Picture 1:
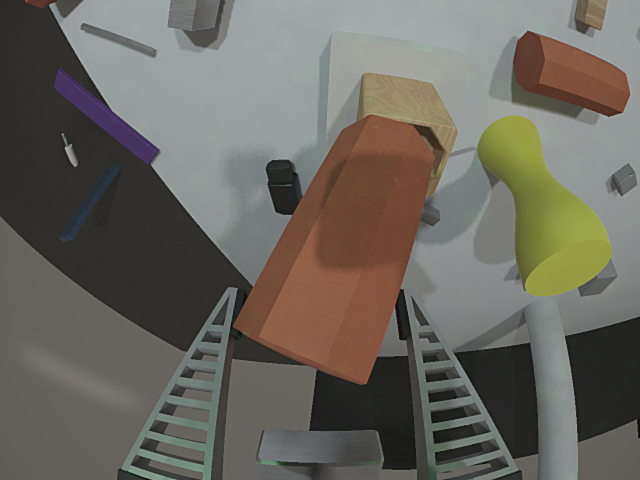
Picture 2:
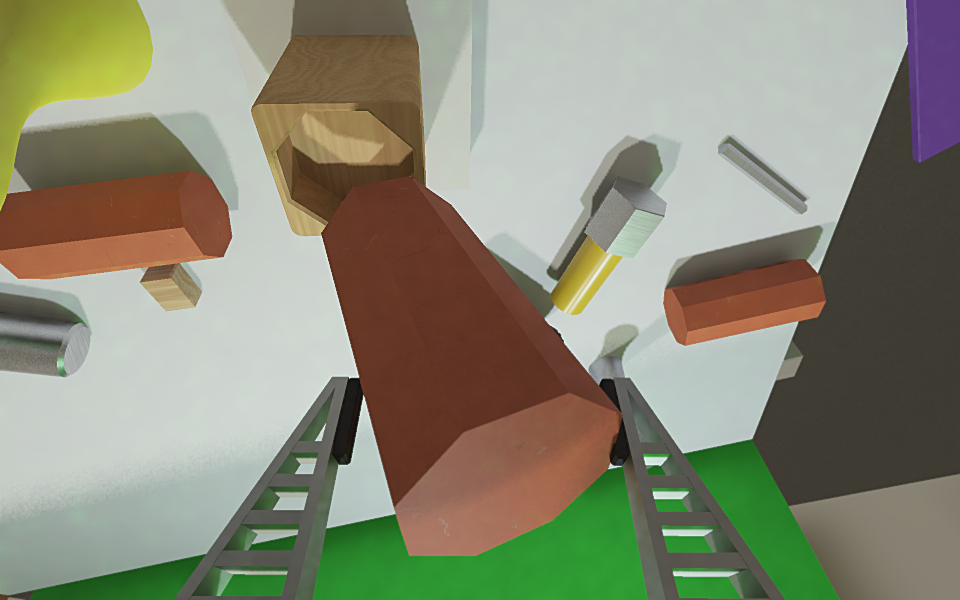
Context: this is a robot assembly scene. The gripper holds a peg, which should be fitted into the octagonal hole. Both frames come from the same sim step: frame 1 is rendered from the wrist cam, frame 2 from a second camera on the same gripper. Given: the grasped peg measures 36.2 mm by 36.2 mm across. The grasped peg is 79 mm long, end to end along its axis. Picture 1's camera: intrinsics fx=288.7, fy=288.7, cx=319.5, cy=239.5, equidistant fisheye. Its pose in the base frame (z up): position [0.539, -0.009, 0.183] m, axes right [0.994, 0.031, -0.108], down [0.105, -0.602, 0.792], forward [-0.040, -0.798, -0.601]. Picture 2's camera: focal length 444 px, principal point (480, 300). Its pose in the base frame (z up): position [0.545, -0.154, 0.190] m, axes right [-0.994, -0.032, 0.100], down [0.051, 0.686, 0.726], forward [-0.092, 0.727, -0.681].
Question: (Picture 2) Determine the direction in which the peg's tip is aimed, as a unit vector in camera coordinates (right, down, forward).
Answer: [-0.38, -0.57, 0.73]
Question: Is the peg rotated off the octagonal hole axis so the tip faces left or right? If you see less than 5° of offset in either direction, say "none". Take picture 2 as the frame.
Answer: Left
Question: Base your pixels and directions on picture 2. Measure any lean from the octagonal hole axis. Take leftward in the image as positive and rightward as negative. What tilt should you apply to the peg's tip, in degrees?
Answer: -14°
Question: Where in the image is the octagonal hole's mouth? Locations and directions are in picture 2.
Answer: (349, 176)
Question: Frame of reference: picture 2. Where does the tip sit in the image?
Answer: (393, 241)
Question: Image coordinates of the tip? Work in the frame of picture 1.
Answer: (385, 156)
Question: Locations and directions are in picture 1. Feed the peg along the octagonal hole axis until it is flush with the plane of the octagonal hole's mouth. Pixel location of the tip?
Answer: (383, 134)
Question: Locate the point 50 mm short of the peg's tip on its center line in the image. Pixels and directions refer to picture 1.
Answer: (339, 267)
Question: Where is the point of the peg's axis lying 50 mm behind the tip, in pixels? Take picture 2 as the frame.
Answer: (452, 359)
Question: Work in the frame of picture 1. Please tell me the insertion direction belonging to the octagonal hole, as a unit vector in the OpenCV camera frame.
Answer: [0.11, -0.79, 0.60]
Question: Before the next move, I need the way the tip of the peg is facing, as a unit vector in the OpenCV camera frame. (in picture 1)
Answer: [0.39, -0.81, 0.44]
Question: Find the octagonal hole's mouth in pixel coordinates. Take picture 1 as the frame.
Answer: (403, 159)
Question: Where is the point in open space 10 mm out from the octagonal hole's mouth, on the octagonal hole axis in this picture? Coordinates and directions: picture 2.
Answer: (346, 196)
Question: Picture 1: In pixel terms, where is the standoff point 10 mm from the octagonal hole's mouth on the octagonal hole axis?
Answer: (405, 173)
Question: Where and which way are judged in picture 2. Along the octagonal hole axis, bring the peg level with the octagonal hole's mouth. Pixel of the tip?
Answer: (394, 208)
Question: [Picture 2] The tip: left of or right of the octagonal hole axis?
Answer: Right
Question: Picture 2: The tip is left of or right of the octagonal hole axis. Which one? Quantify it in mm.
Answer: Right, 13.9 mm
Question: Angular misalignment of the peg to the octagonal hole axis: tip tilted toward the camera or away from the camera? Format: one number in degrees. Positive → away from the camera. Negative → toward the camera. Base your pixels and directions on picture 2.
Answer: 13
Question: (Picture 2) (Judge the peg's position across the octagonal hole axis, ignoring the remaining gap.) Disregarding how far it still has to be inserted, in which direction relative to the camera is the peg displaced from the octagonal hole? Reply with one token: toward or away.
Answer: away
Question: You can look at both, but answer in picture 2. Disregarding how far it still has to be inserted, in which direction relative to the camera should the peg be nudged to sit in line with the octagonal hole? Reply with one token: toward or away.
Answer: toward
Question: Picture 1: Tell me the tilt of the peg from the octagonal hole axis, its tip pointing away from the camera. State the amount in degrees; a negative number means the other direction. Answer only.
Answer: -3
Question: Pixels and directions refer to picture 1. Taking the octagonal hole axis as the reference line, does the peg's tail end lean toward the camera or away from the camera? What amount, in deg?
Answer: Away, 3°
